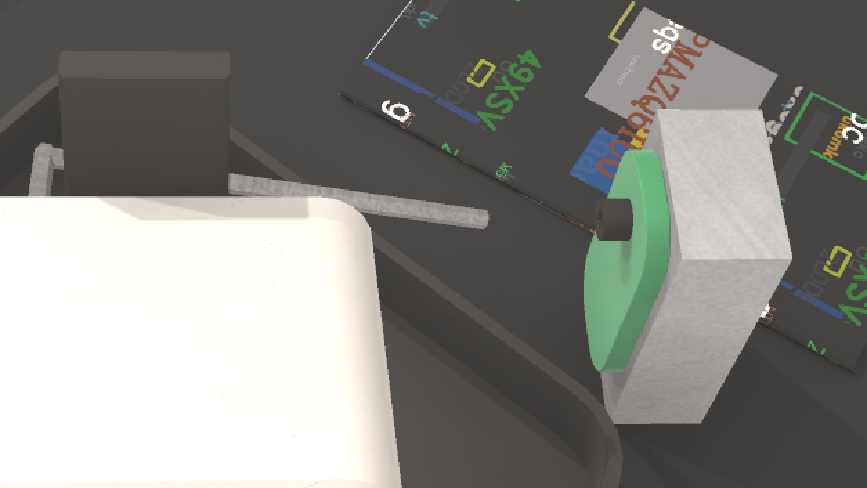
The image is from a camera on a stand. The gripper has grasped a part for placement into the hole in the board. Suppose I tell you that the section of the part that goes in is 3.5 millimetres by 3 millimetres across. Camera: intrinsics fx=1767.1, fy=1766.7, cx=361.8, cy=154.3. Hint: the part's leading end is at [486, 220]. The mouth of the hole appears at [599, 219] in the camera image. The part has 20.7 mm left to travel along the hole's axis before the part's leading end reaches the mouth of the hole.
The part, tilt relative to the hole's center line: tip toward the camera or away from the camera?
Away
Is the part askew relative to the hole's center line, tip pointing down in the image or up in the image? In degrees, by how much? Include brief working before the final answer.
Tip at [486, 220]
50 mm back along its center line: [209, 180]
If it were straight, that would be at [204, 220]
The difference has a component of 40.0 px up in the image
At about 5.74 px/mm, that's 40.0 / 5.74 = 7.0 mm
Its tail end leans asin(7.0 / 50) = 8° that way, so its tip points down in the image
So: Down, 8°
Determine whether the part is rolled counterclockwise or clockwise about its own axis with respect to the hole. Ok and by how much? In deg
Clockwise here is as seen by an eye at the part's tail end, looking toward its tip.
Unclear from this view: probably between 2° clockwise and 31° counterclockwise. A closer look or another angle would help.
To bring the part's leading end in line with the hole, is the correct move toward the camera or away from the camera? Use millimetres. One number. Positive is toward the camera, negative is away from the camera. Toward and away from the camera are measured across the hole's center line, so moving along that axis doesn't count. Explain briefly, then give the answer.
Tip at [486, 220], hole at [599, 219]
Gap along the axis ≈ 20.7 mm
Pushed straight in, it lands at [600, 219]
Its miss has a component of 1.1 px toward the camera
Scale that way ≈ 1.24 px/mm
Offset = 1.1 / 1.24 = 0.9 mm
So: -0.9
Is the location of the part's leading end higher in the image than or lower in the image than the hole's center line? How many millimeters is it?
Lower, 0.1 mm
